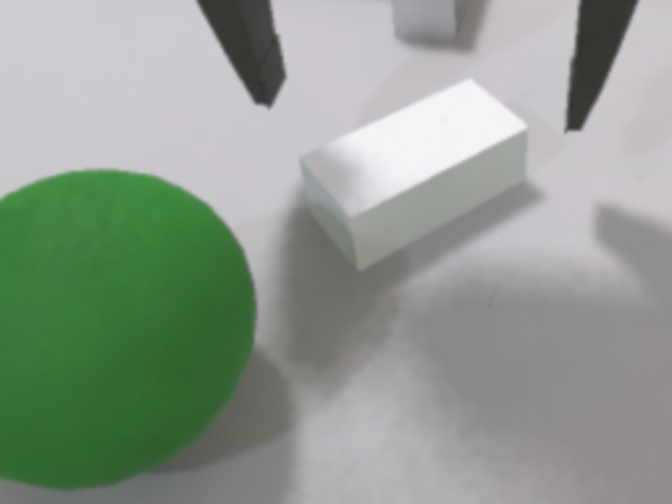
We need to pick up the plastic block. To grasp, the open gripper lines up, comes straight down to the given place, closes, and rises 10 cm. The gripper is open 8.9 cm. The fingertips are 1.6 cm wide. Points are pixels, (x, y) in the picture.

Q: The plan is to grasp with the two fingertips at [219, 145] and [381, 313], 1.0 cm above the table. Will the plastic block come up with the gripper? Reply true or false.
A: false
